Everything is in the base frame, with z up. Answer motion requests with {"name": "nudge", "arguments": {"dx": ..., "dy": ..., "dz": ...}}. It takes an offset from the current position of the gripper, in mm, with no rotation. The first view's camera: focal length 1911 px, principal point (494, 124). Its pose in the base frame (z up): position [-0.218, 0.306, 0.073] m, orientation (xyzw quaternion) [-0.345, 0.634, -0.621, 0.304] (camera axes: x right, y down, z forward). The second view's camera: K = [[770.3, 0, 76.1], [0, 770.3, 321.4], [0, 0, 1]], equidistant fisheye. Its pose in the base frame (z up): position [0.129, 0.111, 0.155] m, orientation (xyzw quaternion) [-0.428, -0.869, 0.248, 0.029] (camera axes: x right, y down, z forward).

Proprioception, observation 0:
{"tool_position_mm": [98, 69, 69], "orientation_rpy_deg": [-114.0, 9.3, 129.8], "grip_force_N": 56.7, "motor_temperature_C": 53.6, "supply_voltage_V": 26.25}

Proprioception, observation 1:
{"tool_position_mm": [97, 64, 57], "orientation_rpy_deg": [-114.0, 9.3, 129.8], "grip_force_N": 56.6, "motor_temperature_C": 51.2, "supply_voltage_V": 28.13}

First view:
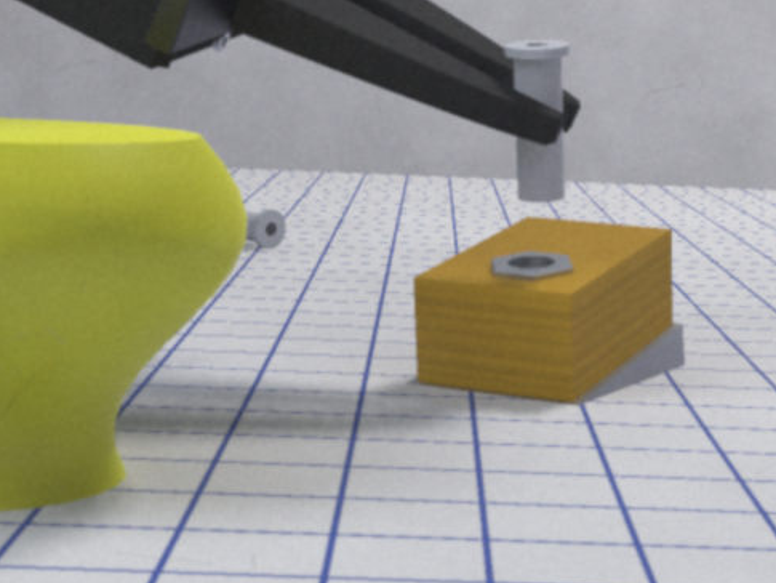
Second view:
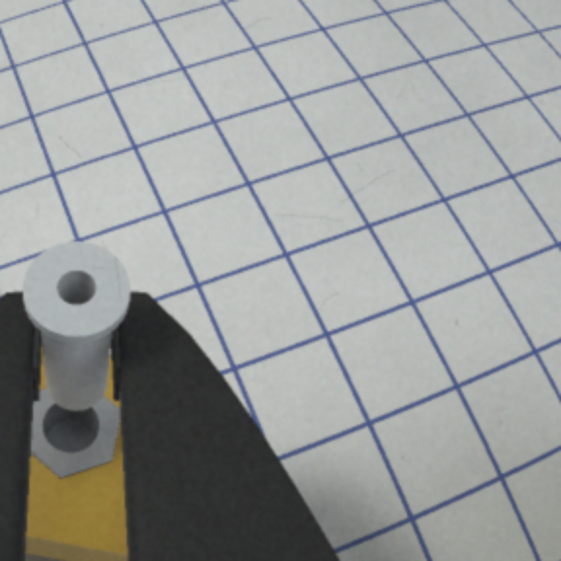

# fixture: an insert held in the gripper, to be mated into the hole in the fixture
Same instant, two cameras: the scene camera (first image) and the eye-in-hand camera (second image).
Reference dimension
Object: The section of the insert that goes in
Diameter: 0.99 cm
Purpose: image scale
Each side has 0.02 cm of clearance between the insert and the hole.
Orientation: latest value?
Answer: [-114.0, 9.3, 129.8]
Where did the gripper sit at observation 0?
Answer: [98, 69, 69]
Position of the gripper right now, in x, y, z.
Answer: [97, 64, 57]
